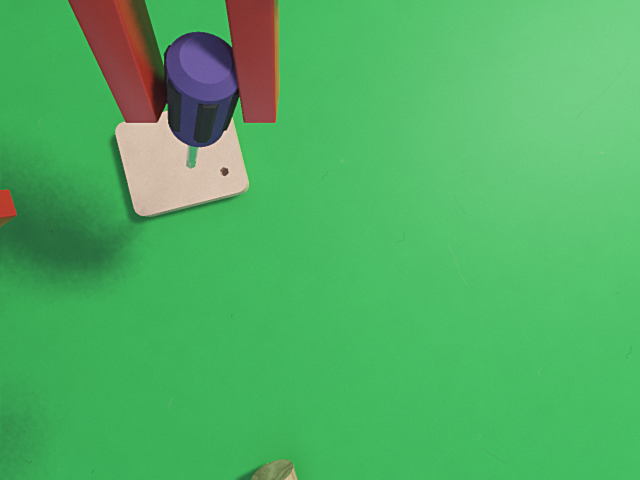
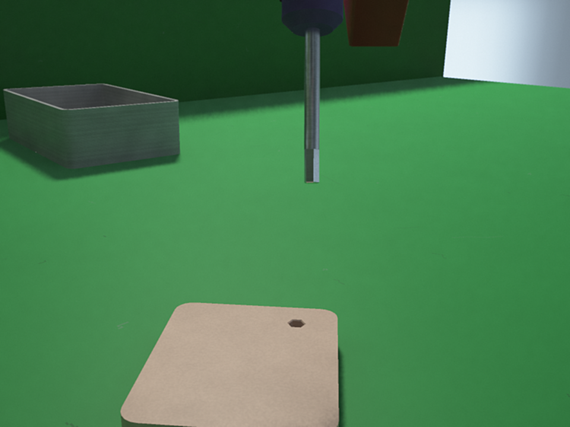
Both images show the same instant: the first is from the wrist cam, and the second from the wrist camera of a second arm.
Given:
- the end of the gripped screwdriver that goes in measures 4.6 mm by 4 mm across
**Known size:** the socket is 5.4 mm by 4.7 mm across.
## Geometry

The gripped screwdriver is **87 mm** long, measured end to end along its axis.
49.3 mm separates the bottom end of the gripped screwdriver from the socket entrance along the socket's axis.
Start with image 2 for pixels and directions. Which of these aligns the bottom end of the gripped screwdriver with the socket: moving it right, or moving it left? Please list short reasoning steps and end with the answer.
Tip at x=311, y=183, socket at x=296, y=323
Gap along the axis ≈ 49.3 mm
Pushed straight in, it lands at x=306, y=331
Its miss has a component of 10.5 px right
Scale that way ≈ 3.07 px/mm
Offset = 10.5 / 3.07 = 3.4 mm
Answer: left

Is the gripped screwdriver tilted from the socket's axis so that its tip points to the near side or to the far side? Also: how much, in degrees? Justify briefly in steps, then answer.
If it were straight, the gripped screwdriver would be seen about 75° from end-on
It's seen about 96° from end-on
Its tail end leans 96 - 75 = 21° to the far side, so its tip points to the near side
Answer: near side, 21°

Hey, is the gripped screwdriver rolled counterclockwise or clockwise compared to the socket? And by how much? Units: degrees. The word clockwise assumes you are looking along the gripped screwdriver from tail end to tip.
Unclear from this view: probably between 22° clockwise and 8° counterclockwise. A closer look or another angle would help.

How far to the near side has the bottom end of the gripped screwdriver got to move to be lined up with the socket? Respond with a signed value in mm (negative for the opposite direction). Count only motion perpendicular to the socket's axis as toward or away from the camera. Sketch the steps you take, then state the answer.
Image 2: tip at x=311, y=183, socket at x=296, y=323
Image 1: tip at x=190, y=164, socket at x=224, y=171
Let g be the gap along the axis, d the offset away from image 2's camera, and s the offset to the right in image 2
s ≈ 3.4 mm
In image 2 it looks 41.1 mm out along the axis: 0.88 g + 0.47 d = 41.1
In image 1 it looks 6.0 mm across the axis (down is positive): -0.79 d + 0.62 s = 6.0
Solving: g = 49.3 mm, d = -4.9 mm
Answer: -4.9

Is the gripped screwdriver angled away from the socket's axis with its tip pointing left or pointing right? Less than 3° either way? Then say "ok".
ok
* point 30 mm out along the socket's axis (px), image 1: x=210, y=161
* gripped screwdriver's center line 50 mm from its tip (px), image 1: x=197, y=119
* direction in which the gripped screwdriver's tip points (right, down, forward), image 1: [-0.34, 0.13, 0.93]
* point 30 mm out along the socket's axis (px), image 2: x=298, y=238
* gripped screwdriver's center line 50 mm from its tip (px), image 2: x=312, y=18
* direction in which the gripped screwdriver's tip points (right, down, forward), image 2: [-0.01, 1.00, -0.05]
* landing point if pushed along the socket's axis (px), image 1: x=217, y=179

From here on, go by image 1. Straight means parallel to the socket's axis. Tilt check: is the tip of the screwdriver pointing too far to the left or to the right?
left
